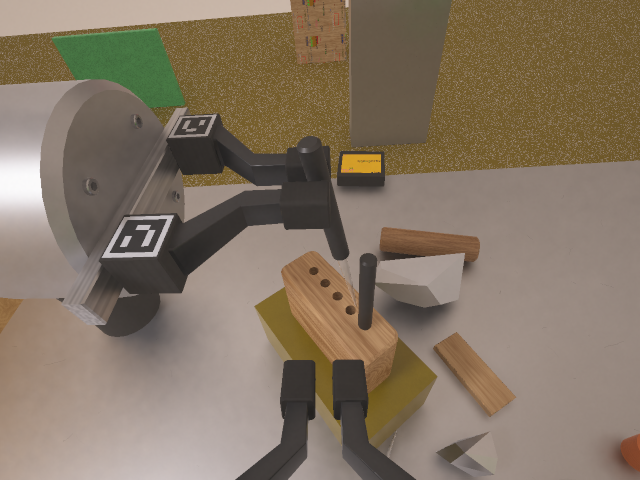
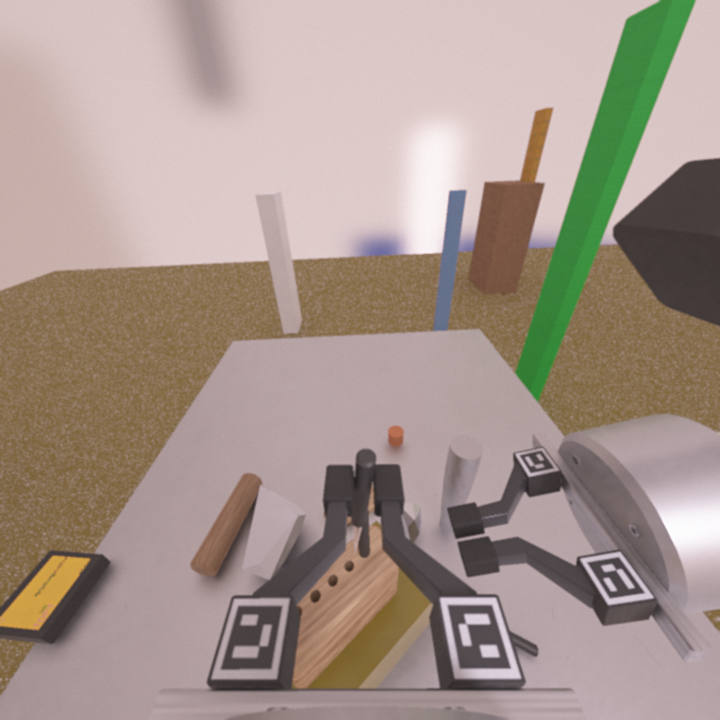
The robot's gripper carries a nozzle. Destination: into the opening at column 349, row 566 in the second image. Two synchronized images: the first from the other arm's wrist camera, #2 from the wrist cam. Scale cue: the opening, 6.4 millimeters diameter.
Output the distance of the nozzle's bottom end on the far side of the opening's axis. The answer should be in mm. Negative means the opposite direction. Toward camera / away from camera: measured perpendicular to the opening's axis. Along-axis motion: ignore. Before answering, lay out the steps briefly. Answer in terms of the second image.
The second image: tip at [354, 552], opening at [349, 566]
The first image: tip at [356, 305], opening at [350, 310]
Let g be the gap along the axis, d the offset away from the second image's camera, and s the offset to the right in the second image
s ≈ 4.3 mm
In the second image it looks 6.2 mm out along the axis: 0.37 g + 0.93 d - 0.02 s = 6.2
In the first image it looks 2.4 mm out along the axis: 0.5 g + 0.15 d - 0.85 s = 2.4
Solving: g = 11.4 mm, d = 2.2 mm
=> 2.2

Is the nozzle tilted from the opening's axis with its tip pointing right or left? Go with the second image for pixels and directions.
left

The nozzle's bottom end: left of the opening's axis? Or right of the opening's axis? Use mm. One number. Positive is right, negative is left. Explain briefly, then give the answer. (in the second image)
Tip at [354, 552], opening at [349, 566]
Gap along the axis ≈ 11.3 mm
Pushed straight in, it lands at [355, 560]
Its miss has a component of 6.8 px right
Scale that way ≈ 1.6 px/mm
Offset = 6.8 / 1.6 = 4.2 mm
=> 4.2

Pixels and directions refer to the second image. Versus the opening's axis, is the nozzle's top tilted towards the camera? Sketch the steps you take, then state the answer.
Tip at [354, 552]
50 mm back along its center line: [358, 521]
If it were straight, that would be at [349, 507]
The difference has a component of 14.5 px towards the camera
At about 1.92 px/mm, that's 14.5 / 1.92 = 7.6 mm
Its top leans asin(7.6 / 50) = 9° that way, so its tip points away from the camera
=> yes
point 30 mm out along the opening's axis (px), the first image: [350, 280]
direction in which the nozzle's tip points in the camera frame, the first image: [0.21, 0.59, 0.78]
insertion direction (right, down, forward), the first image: [0.07, 0.67, 0.74]
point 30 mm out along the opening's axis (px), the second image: [346, 542]
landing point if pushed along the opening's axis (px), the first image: [355, 315]

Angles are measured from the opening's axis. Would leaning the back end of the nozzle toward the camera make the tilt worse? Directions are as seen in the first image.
Yes

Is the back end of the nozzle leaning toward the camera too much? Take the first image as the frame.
Yes

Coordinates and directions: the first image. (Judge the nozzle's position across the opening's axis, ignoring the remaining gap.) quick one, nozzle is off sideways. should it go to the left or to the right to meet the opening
to the left

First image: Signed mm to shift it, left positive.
3.1 mm
